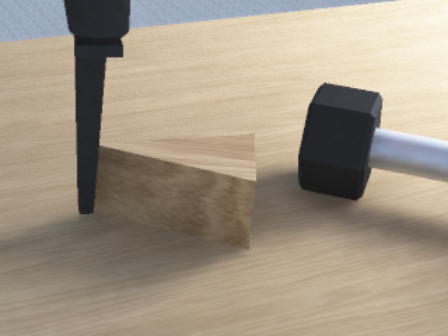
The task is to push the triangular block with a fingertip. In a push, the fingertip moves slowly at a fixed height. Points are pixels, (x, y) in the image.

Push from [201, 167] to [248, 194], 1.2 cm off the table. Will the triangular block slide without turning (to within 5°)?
No.
